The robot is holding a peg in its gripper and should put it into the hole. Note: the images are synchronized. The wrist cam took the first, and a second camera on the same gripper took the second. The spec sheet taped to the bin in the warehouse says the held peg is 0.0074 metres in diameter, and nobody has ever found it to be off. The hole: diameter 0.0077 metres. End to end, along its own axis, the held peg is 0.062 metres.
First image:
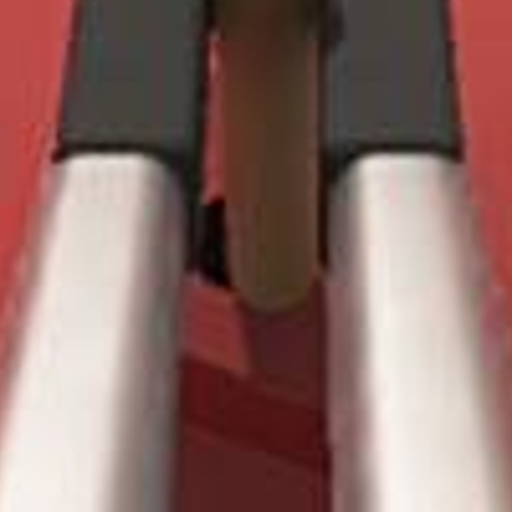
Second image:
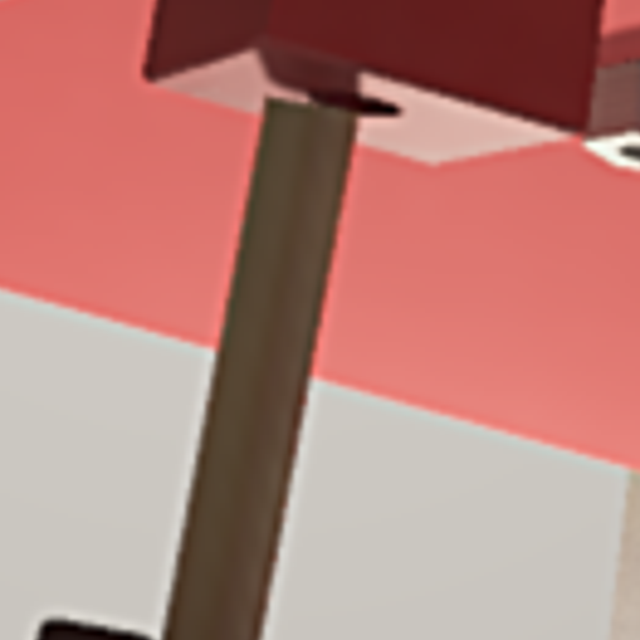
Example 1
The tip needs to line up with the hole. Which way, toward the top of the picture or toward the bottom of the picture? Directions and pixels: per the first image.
Up

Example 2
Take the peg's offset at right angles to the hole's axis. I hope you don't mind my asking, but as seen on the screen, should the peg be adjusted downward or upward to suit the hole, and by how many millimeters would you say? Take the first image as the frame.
Upward, 2.0 mm

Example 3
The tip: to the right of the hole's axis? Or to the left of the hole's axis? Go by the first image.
Right

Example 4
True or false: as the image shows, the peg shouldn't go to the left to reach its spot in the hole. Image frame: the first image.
False

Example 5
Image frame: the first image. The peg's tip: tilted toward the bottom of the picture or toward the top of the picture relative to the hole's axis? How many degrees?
11° down

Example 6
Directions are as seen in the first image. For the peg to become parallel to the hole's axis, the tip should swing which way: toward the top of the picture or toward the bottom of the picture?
Up
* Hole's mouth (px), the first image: (233, 241)
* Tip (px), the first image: (273, 263)
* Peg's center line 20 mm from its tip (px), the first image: (269, 159)
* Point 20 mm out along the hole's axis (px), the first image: (227, 186)
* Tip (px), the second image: (312, 105)
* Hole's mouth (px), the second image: (354, 104)
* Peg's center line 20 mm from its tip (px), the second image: (262, 368)
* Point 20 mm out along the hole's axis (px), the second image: (311, 363)
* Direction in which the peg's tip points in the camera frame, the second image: [0.19, -0.98, 0.11]
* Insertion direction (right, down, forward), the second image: [0.18, -0.94, 0.29]
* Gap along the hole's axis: 1.2 mm
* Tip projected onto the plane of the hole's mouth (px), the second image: (315, 90)
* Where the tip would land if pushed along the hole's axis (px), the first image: (273, 266)
